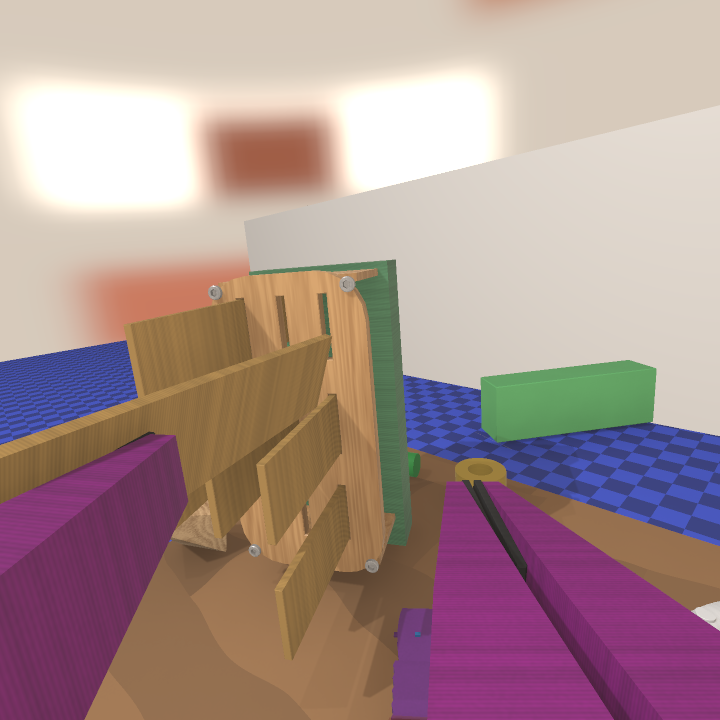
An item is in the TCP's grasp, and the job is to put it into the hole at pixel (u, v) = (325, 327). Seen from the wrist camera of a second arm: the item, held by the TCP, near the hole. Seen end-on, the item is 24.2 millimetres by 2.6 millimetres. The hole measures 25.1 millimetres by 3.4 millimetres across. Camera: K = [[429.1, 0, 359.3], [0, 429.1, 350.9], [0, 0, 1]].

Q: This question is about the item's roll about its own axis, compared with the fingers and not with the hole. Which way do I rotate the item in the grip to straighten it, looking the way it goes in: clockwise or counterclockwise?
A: counterclockwise
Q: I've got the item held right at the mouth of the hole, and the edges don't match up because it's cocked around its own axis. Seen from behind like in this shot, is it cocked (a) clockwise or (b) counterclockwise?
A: a
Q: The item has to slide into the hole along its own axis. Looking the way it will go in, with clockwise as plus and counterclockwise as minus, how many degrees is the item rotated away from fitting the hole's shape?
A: +18°
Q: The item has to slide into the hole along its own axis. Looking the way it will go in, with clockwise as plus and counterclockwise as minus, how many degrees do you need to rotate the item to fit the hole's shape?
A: -18°
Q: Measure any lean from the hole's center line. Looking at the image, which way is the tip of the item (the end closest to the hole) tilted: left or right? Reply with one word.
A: right
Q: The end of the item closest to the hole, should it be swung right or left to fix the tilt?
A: It should be swung left.
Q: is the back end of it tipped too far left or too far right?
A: left
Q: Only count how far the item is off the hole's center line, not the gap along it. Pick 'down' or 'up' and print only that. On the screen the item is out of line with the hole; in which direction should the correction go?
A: up
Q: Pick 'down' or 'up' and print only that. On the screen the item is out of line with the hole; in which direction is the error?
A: down
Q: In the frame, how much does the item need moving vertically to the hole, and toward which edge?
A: 9.3 mm, toward the top edge
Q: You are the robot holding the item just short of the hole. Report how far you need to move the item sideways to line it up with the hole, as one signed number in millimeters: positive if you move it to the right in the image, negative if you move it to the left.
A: -7.8 mm
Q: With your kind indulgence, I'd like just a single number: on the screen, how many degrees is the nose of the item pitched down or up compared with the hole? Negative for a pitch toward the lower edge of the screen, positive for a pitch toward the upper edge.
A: -3°
